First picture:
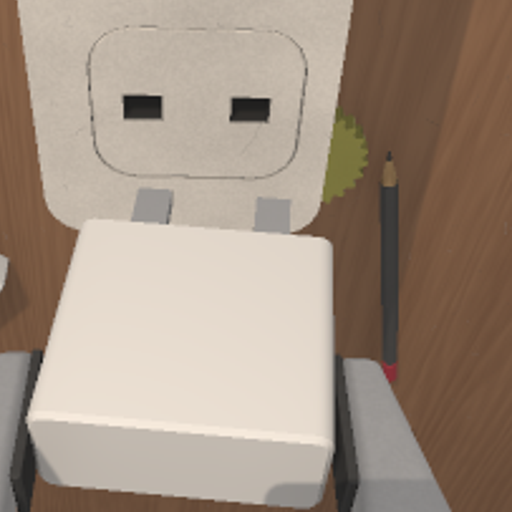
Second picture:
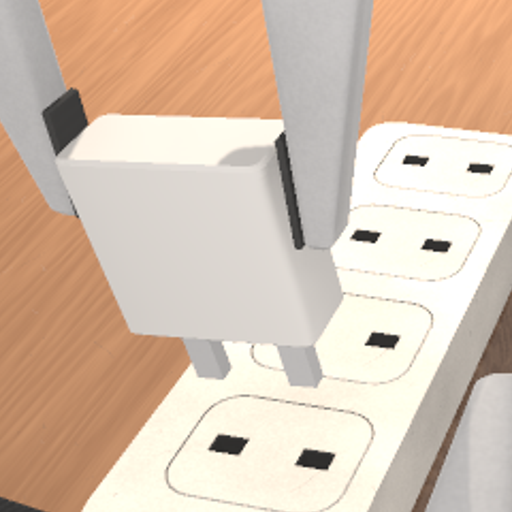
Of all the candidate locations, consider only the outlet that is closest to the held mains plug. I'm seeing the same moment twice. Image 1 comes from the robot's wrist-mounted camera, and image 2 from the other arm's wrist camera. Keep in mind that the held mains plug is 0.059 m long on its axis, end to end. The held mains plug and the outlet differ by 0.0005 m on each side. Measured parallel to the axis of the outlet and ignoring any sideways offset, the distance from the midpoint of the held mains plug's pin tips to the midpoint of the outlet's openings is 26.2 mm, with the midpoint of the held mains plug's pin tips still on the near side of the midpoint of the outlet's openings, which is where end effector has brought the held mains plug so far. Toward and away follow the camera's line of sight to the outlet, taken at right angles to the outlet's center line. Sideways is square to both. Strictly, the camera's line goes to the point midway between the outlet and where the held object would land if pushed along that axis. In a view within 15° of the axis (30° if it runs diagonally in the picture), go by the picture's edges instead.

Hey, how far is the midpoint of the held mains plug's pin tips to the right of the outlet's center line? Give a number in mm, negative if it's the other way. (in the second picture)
1.4
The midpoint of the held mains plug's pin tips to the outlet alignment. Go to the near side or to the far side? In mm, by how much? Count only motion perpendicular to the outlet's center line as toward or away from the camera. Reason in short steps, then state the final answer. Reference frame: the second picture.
The second picture: tip at (261, 378), outlet at (271, 451)
The first picture: tip at (214, 200), outlet at (196, 108)
Let g be the gap along the axis, d the offset away from the second picture's camera, and s the offset to the right in the second picture
s ≈ 1.4 mm
In the second picture it looks 16.2 mm out along the axis: 0.73 g + 0.68 d = 16.2
In the first picture it looks 16.4 mm out along the axis: 0.53 g - 0.71 d - 0.45 s = 16.4
Solving: g = 26.3 mm, d = -4.4 mm
Answer: Far side, 4.4 mm
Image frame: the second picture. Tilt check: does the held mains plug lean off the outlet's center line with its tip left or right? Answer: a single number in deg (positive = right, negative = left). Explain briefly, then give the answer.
Tip at (261, 378)
50 mm back along its center line: (189, 180)
If it were straight, that would be at (214, 179)
The difference has a component of 25.1 px left
At about 5.5 px/mm, that's 25.1 / 5.5 = 4.6 mm
Its back end leans asin(4.6 / 50) = 5° that way, so its tip points right
Answer: 5
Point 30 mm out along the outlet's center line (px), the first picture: (195, 200)
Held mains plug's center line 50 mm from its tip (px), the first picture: (185, 415)
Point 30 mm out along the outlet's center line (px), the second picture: (248, 354)
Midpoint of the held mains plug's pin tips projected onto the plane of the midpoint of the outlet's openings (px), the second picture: (280, 462)
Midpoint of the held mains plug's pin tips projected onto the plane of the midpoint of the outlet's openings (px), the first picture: (213, 121)
